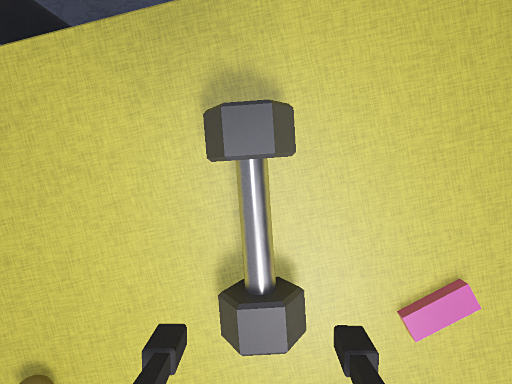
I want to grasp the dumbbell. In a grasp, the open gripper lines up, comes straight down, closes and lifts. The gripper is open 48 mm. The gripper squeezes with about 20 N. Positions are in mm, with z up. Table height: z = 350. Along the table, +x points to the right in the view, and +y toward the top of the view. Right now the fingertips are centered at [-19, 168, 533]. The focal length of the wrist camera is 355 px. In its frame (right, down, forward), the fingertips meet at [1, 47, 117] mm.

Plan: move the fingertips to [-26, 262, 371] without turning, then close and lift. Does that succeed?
No

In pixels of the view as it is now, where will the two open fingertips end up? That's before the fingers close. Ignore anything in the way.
[220, 110] and [284, 109]

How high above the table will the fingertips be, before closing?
21 mm
